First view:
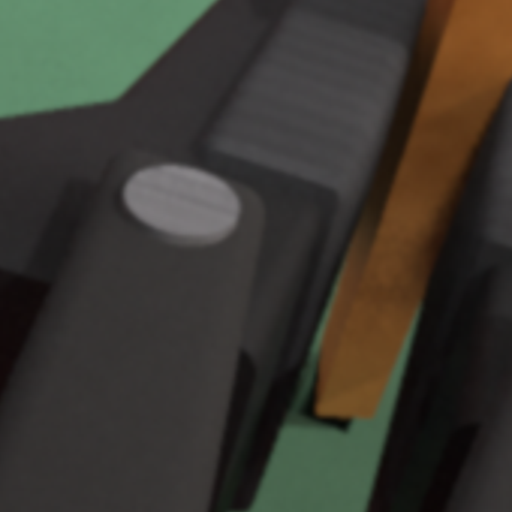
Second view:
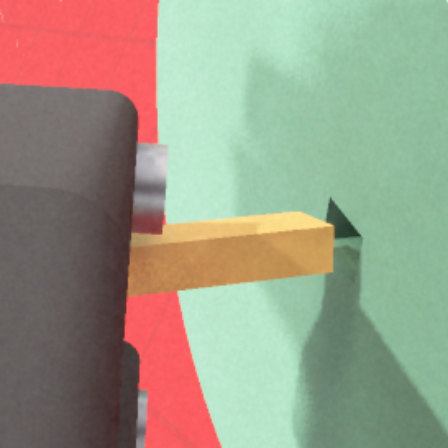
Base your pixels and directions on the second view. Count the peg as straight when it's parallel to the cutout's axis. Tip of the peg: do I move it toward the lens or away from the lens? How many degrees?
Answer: Toward the lens, 5.2°

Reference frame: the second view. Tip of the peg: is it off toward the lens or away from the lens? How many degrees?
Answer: Away from the lens, 5.2°

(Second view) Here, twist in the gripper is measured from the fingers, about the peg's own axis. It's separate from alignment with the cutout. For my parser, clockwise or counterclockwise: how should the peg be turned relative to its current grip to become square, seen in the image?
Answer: clockwise

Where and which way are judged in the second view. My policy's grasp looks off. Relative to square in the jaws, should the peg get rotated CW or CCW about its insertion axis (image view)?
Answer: CW

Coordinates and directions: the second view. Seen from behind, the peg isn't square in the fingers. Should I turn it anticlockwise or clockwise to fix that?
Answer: clockwise

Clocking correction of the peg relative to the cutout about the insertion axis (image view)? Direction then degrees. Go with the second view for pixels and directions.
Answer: CW 20.1 deg

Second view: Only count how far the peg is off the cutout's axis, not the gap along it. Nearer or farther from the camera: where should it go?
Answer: farther

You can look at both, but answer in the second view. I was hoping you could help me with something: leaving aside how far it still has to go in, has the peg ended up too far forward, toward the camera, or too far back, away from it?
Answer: forward
